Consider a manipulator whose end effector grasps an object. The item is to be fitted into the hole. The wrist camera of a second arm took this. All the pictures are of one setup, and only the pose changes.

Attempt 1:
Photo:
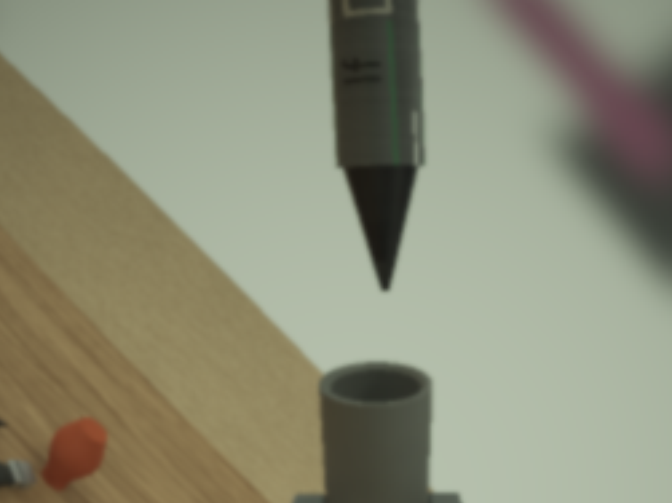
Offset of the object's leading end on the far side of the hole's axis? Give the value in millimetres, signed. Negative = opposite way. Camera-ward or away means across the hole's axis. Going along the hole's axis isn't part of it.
-1.2

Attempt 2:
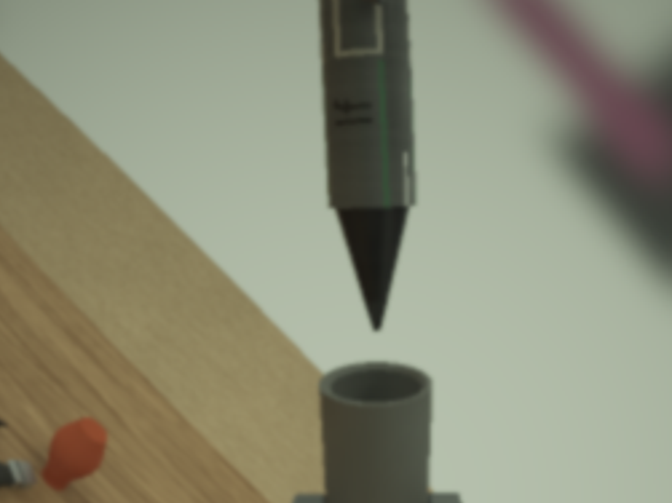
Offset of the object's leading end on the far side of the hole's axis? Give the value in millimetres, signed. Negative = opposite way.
-2.4

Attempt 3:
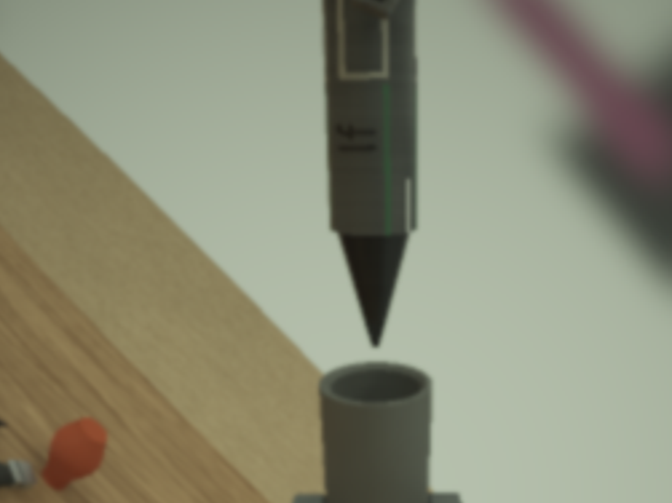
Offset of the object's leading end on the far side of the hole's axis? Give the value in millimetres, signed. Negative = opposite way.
0.0

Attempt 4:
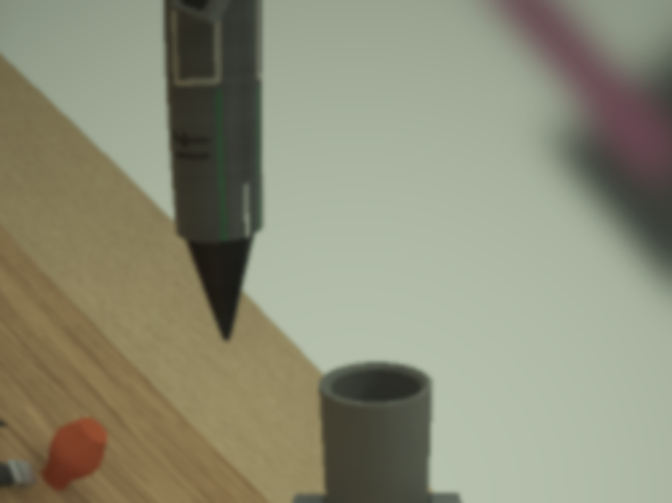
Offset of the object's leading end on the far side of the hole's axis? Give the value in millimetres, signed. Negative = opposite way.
4.2

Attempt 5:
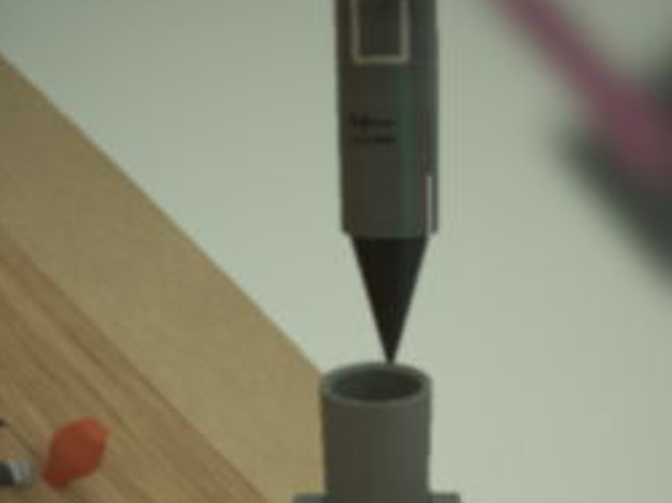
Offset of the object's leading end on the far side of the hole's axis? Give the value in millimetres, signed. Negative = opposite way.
-12.6

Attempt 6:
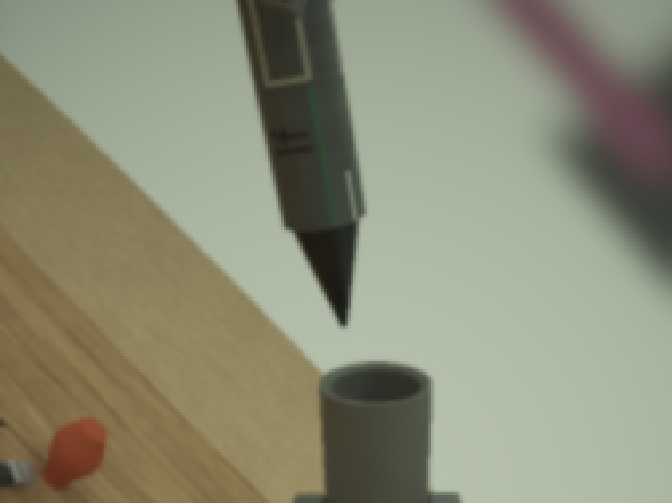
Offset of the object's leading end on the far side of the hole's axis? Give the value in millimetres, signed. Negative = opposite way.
9.0

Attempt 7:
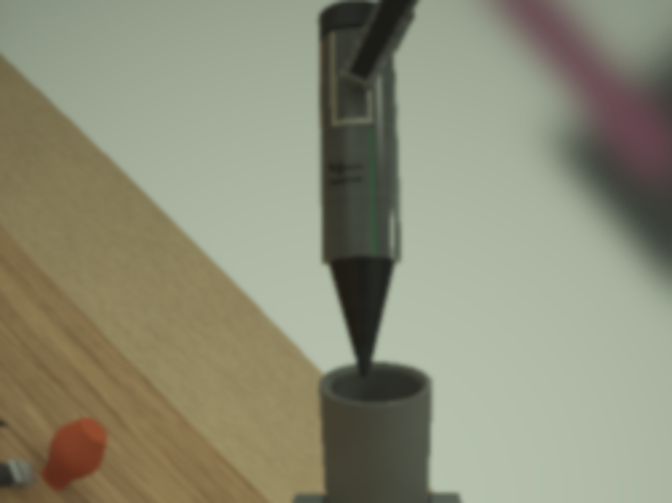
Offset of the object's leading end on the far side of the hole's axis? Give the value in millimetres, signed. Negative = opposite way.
1.8

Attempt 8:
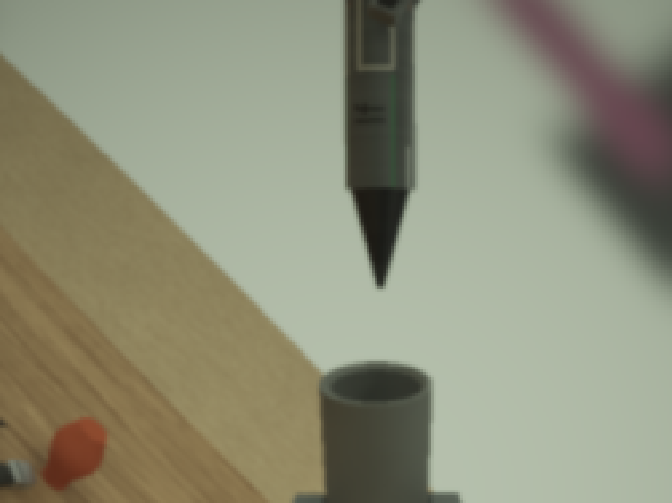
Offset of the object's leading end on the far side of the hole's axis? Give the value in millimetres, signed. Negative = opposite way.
30.0
